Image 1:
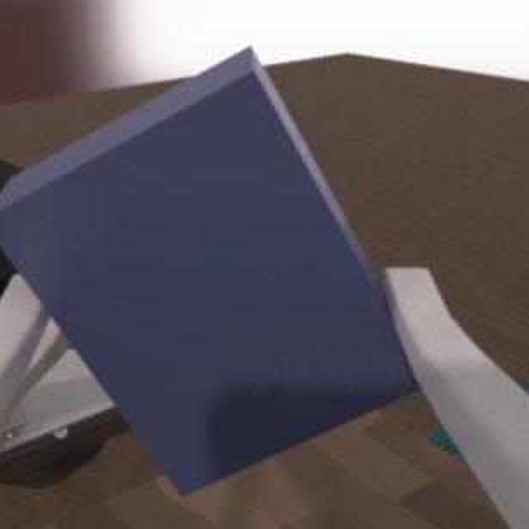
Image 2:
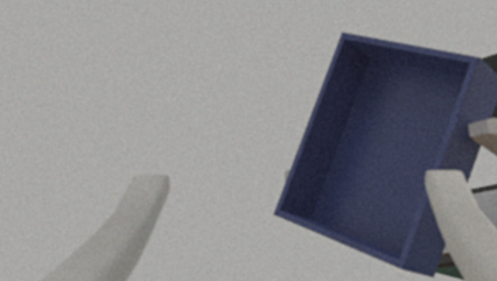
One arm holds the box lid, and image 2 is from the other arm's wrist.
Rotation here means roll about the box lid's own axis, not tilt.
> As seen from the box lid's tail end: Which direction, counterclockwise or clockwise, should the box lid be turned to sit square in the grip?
clockwise
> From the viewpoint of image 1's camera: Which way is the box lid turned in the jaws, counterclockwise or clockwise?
counterclockwise
